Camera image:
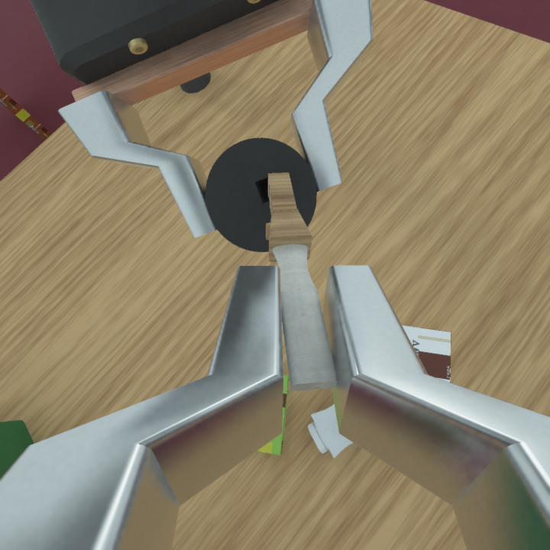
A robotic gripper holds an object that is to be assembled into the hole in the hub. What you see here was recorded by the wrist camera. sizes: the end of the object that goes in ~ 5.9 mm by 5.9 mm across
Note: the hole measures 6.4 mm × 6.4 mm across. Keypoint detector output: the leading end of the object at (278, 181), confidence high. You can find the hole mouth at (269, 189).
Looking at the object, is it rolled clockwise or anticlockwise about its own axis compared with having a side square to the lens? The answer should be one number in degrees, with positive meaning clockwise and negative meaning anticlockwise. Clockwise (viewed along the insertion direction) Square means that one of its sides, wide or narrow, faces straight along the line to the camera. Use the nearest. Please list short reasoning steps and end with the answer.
Across its tip, its midline runs from (267, 182) to (288, 181)
Square to the camera, that would run from (267, 183) to (288, 179)
So it's rolled about 10° clockwise
Answer: +10
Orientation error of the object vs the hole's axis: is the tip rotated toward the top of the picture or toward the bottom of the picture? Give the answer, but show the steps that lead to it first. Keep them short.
Tip at (278, 181)
50 mm back along its center line: (305, 332)
If it were straight, that would be at (283, 191)
The difference has a component of 151.2 px toward the bottom of the picture
At about 5.87 px/mm, that's 151.2 / 5.87 = 25.8 mm
Its rear end leans asin(25.8 / 50) = 31° that way, so its tip points toward the top of the picture
Answer: Up
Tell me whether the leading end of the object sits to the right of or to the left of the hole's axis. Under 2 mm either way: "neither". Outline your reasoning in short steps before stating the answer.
Tip at (278, 181), hole at (269, 189)
Gap along the axis ≈ 2.5 mm
Pushed straight in, it lands at (277, 181)
Its miss has a component of 8.4 px to the right
Scale that way ≈ 3.4 px/mm
Offset = 8.4 / 3.4 = 2.5 mm
Answer: Right
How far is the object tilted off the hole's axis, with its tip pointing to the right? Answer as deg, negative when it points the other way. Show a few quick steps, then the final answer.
Tip at (278, 181)
50 mm back along its center line: (305, 332)
If it were straight, that would be at (283, 191)
The difference has a component of 26.9 px to the right
At about 6.13 px/mm, that's 26.9 / 6.13 = 4.4 mm
Its rear end leans asin(4.4 / 50) = 5° that way, so its tip points to the left
Answer: -5
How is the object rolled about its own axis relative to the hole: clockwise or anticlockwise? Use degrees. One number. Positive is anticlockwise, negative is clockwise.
-19
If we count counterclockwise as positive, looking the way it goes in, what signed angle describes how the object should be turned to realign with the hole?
19°
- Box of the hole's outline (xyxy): [255, 174, 283, 203]
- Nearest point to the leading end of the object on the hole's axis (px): (269, 189)
